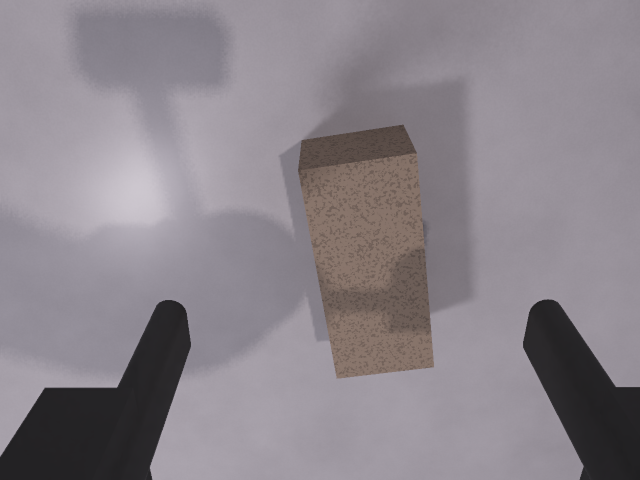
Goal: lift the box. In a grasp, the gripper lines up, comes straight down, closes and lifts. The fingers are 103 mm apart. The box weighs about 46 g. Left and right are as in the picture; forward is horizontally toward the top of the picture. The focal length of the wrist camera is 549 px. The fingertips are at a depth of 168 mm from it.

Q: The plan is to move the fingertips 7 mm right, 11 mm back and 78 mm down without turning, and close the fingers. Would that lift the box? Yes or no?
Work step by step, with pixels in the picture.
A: Open fingertips: [244, 241] and [478, 241]
Their height above the table: 23 mm
Way in: clear.
The fingers overlap it by 17 mm from their tips.
Width at the pads: 46 mm
Once gripped, the pads press on it head-on.
Weight: about 46 g
Center of mass: [369, 255], 9 mm horizontally from the middle of where it's gripped
The pads can hold that.
Answer: Yes

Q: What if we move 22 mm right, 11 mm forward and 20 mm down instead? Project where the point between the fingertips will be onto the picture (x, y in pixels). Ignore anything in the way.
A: [421, 263]

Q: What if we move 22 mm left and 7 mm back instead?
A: [286, 345]

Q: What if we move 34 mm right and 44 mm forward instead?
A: [487, 194]

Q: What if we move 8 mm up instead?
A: [358, 344]
